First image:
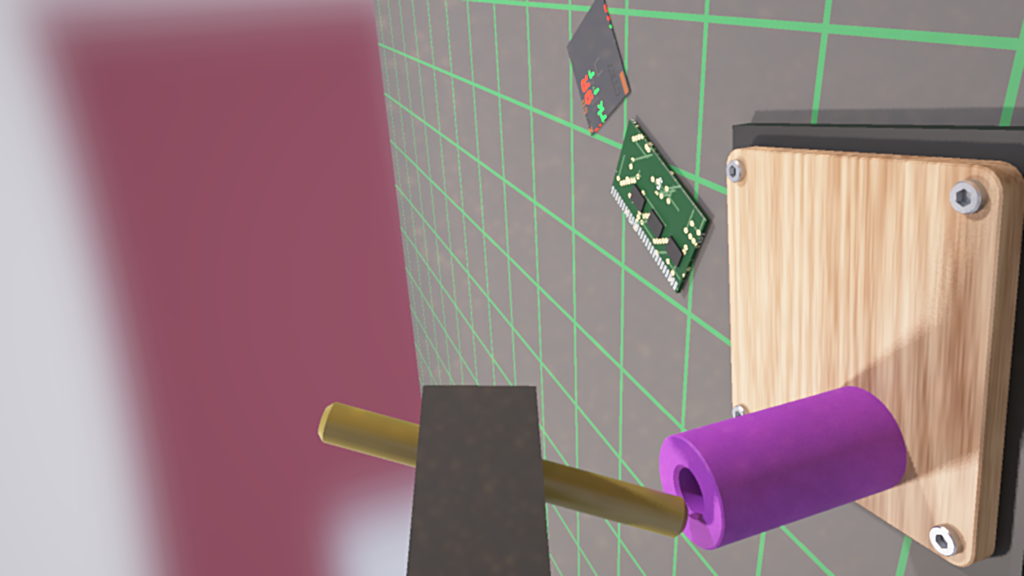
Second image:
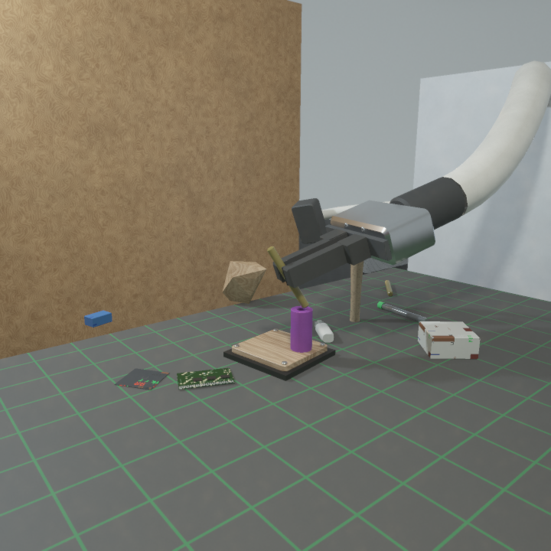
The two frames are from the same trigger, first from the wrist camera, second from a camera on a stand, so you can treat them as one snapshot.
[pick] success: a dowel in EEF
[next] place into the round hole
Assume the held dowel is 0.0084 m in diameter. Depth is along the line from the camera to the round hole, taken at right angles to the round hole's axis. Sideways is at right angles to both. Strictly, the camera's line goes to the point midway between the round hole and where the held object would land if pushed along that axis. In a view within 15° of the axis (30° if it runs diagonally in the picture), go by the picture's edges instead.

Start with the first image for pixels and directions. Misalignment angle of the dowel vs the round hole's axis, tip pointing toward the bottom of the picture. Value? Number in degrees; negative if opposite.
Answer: 31
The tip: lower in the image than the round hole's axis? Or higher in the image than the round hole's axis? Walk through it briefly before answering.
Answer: Tip at [683, 518], round hole at [688, 492]
Gap along the axis ≈ 3.0 mm
Pushed straight in, it lands at [695, 514]
Its miss has a component of 24.0 px toward the bottom of the picture
Scale that way ≈ 5.1 px/mm
Offset = 24.0 / 5.1 = 4.7 mm
Final answer: Lower
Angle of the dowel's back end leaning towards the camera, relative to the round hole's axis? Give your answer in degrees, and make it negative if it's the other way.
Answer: -5
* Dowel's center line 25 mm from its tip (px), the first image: [566, 486]
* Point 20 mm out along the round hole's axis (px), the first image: [602, 518]
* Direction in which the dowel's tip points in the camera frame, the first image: [0.96, 0.27, 0.01]
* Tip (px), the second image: [306, 306]
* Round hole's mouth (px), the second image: [301, 309]
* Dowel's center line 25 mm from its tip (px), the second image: [294, 287]
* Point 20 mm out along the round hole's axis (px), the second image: [302, 291]
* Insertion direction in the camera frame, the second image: [0.00, 0.97, 0.24]
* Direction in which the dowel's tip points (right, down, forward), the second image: [0.51, 0.82, 0.24]
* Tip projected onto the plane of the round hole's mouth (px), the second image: [306, 309]
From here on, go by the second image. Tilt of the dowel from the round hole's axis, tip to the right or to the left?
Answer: Right
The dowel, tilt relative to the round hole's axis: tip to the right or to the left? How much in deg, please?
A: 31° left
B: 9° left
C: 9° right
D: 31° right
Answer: D
